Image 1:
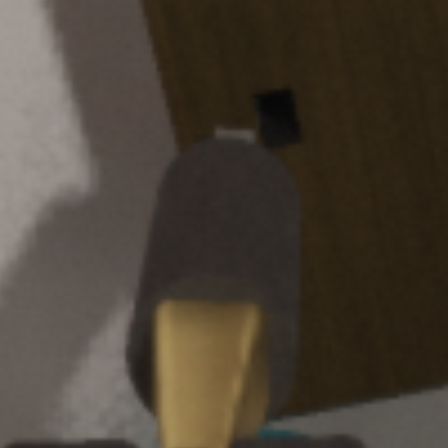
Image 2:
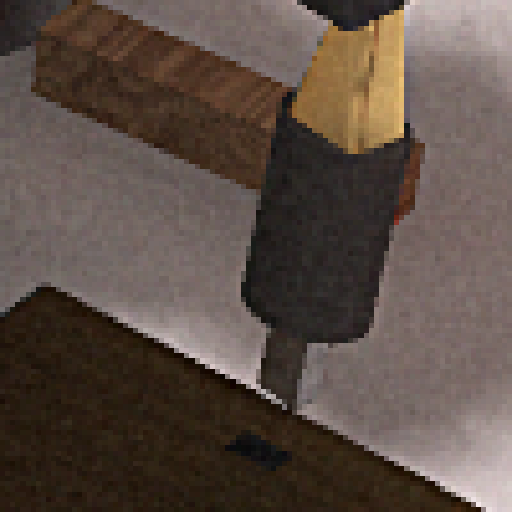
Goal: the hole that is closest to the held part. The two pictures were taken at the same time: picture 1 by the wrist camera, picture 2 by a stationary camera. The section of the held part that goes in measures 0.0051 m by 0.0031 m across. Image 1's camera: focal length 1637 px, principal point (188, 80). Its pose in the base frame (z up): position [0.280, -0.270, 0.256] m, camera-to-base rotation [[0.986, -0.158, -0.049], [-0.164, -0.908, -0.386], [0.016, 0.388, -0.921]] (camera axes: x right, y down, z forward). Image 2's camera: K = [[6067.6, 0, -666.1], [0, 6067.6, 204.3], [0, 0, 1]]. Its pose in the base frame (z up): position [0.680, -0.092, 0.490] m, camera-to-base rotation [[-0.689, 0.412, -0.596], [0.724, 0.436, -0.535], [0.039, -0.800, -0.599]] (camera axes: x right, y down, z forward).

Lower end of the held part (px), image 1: (234, 154)
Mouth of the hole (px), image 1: (277, 119)
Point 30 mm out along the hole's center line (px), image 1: (306, 293)
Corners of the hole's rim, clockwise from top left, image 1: (251, 94), (291, 86), (303, 143), (264, 151)
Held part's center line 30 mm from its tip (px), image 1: (211, 352)
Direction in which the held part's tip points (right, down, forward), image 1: [0.08, -0.41, 0.91]
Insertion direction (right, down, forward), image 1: [-0.02, -0.39, 0.92]
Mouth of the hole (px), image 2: (259, 451)
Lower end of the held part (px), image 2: (286, 393)
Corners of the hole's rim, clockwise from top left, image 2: (225, 447), (245, 430), (293, 455), (273, 472)
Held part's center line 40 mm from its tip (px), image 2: (364, 38)
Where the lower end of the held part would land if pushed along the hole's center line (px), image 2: (280, 429)
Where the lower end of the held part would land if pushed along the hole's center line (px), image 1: (232, 132)
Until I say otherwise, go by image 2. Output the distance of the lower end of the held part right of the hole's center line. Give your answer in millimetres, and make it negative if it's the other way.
1.6
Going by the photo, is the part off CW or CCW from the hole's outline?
It's off 12° CW.
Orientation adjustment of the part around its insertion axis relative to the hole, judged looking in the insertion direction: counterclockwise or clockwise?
counterclockwise
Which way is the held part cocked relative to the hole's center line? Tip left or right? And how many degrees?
Left, 2°
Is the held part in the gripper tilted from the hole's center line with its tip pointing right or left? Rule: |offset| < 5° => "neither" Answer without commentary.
neither
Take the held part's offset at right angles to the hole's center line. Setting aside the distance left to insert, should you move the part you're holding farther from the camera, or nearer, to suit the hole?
Nearer
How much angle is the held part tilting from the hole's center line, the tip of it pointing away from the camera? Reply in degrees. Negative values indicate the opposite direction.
-5
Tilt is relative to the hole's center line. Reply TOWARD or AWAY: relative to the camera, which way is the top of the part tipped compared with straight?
AWAY
